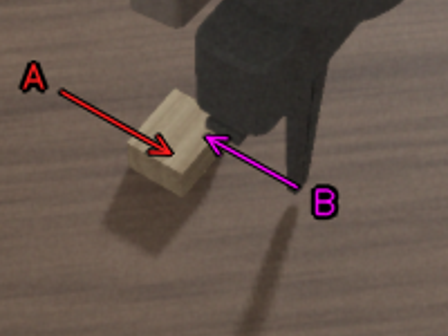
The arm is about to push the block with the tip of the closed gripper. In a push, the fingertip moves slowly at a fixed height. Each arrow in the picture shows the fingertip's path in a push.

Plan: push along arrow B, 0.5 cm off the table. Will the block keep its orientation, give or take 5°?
No
